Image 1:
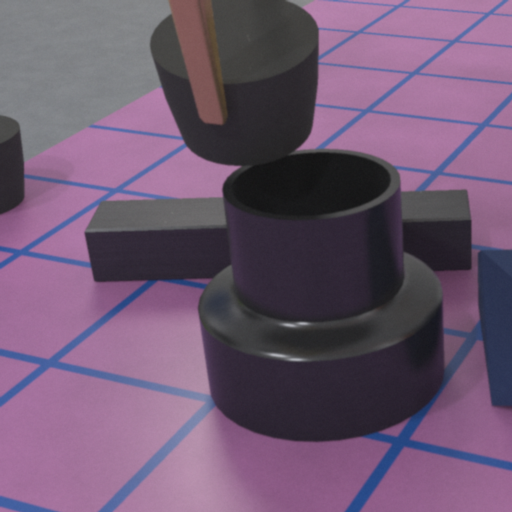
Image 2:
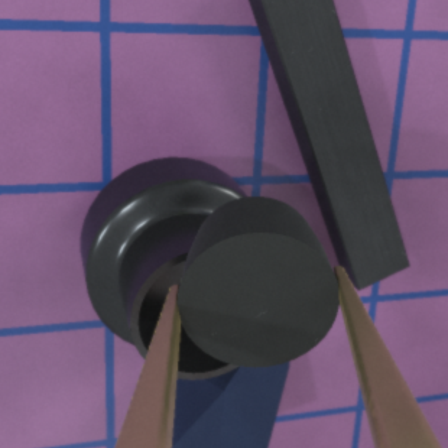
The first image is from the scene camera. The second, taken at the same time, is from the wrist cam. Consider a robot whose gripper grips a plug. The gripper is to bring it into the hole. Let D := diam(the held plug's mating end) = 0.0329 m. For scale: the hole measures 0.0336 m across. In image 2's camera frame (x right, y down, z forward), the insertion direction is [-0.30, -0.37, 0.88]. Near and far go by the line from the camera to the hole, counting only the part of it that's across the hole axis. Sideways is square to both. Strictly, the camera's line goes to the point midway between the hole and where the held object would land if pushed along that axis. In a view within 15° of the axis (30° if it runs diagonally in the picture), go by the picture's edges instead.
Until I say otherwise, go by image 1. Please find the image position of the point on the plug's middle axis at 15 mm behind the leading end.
(239, 67)

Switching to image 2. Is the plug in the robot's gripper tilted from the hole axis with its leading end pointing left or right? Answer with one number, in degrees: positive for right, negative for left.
+14.8

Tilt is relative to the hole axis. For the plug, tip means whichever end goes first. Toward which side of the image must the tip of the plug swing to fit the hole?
Left

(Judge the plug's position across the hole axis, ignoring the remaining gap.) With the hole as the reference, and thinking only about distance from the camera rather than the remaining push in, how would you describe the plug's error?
Closer to the camera than the target

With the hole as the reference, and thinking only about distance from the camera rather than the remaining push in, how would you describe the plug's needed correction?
Further from the camera

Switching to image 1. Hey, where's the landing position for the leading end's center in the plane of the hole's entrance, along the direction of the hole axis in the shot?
(250, 153)

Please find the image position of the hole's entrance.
(311, 182)

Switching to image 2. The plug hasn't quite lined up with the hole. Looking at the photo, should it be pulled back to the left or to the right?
It should be pulled back to the left.

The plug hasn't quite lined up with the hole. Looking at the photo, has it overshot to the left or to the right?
It has overshot to the right.

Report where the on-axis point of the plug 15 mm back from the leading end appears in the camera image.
(257, 284)

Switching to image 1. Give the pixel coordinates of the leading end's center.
(247, 126)

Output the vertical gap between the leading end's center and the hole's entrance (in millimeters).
6.4

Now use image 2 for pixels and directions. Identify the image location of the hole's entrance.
(204, 316)

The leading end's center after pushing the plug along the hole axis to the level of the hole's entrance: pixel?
(247, 239)

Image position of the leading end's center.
(254, 250)

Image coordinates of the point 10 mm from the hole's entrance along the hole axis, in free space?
(213, 336)

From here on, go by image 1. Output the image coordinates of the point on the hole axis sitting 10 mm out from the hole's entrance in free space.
(308, 137)

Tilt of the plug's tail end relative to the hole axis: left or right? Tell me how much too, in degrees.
1.1 degrees left
